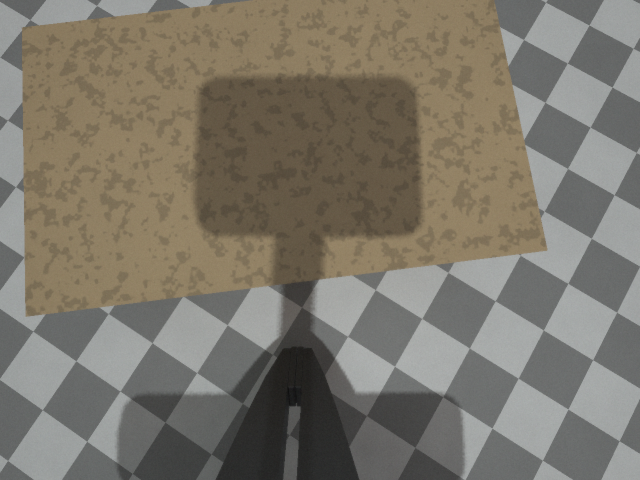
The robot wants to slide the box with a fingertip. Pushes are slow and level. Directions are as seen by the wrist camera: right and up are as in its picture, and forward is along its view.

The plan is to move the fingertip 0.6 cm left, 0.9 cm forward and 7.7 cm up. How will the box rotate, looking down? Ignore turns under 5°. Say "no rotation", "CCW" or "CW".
no rotation

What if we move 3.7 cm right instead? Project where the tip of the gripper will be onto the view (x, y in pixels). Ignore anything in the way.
(386, 355)

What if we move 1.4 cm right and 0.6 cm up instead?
(331, 342)
